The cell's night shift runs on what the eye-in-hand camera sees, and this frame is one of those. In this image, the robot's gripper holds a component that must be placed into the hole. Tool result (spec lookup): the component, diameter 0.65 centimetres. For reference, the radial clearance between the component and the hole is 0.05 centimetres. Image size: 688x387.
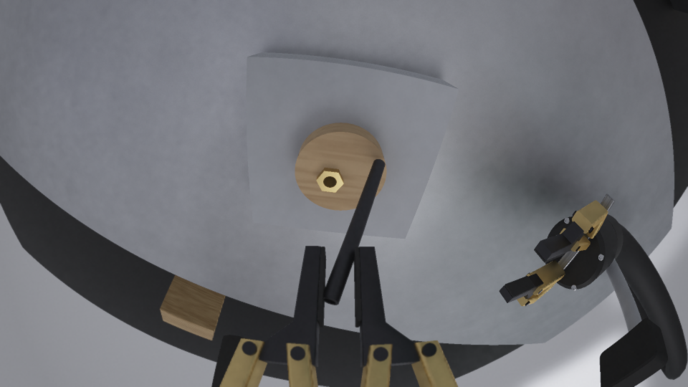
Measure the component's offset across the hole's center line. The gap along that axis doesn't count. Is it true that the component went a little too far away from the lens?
No

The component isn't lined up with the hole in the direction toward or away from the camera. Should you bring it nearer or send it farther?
Farther

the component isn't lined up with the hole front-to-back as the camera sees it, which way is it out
forward, toward the camera

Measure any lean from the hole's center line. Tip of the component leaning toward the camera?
Yes

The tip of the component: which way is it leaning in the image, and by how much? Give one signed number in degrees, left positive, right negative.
-19°

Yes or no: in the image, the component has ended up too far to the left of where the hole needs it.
No

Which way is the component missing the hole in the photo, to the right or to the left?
It's missing it to the right.

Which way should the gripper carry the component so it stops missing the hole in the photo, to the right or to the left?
It should carry it to the left.
